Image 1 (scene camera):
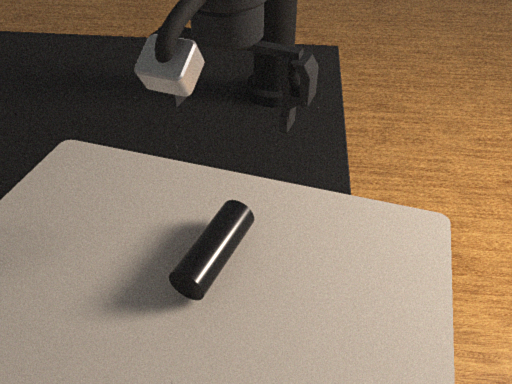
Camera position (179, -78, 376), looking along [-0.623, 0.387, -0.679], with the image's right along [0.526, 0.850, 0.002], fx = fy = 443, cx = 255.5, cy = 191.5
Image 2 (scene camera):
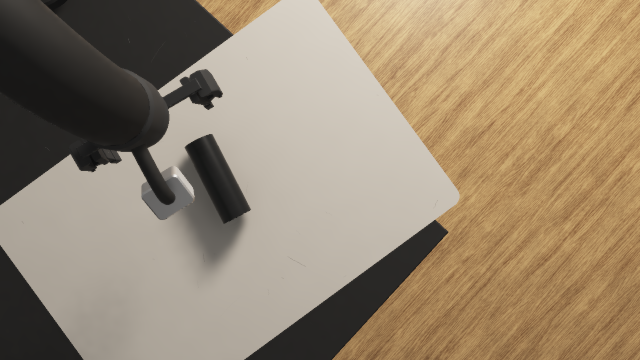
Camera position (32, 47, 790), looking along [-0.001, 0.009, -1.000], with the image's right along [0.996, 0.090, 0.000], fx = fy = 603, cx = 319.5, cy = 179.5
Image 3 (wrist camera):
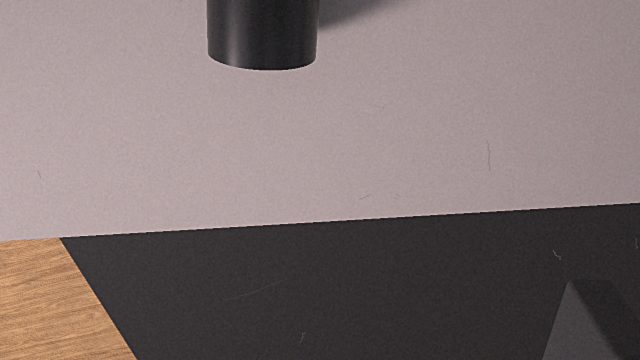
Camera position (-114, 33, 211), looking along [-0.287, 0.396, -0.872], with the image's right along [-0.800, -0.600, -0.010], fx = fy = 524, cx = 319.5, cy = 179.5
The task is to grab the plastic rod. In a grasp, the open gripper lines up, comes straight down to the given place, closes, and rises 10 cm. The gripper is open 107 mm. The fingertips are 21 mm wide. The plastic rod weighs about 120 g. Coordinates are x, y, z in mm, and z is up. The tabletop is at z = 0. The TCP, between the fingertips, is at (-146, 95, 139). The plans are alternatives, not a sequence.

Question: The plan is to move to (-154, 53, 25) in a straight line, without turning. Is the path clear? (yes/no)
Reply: no

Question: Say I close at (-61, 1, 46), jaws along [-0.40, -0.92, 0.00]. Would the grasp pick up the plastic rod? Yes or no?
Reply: No

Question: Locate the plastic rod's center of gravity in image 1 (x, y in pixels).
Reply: (214, 247)

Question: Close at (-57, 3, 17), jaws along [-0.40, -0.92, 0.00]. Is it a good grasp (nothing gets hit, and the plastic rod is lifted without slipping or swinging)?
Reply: No

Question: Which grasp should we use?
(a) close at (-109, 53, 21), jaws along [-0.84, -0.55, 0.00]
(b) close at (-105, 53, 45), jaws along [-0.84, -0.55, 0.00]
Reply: (a)

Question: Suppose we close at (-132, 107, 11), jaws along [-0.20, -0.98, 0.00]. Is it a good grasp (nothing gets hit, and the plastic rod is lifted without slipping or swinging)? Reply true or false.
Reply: false

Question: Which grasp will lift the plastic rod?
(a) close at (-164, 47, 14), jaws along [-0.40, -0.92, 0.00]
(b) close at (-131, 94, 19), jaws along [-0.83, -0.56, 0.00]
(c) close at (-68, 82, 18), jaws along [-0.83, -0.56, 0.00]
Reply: (b)

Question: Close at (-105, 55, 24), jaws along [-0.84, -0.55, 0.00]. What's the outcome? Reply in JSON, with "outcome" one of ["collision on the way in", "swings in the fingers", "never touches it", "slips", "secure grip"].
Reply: {"outcome": "secure grip"}
